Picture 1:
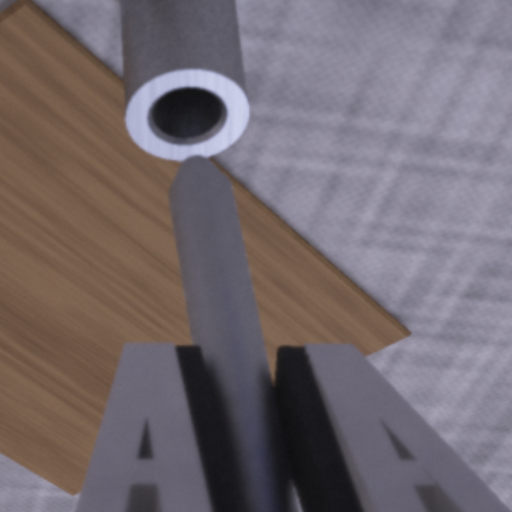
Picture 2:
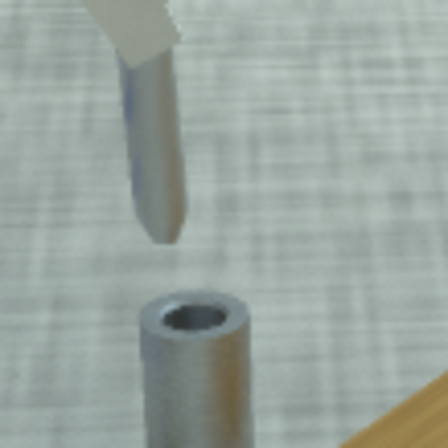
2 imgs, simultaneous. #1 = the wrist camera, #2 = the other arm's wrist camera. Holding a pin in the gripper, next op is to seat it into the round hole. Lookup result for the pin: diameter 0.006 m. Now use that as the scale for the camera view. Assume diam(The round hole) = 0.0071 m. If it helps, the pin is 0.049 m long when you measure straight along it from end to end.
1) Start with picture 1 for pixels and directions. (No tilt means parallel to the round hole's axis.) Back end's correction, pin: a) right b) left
b

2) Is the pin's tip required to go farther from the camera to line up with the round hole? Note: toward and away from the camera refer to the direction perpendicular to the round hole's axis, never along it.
yes

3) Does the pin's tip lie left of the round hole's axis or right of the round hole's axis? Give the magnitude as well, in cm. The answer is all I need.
right, 0.03 cm

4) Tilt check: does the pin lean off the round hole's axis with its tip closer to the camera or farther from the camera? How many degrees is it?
farther, 1.6 deg
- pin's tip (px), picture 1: (195, 166)
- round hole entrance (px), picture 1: (187, 116)
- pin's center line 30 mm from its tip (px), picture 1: (241, 417)
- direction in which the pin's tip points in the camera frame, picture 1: [-0.07, -0.77, 0.64]
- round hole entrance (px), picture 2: (194, 314)
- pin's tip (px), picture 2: (165, 240)
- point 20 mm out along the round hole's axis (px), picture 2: (185, 153)
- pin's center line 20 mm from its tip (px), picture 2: (147, 71)
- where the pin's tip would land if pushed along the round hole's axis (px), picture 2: (169, 317)
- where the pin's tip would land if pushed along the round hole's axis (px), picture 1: (189, 96)

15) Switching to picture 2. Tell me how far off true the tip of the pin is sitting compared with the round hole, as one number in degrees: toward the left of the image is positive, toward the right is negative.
-2.5°
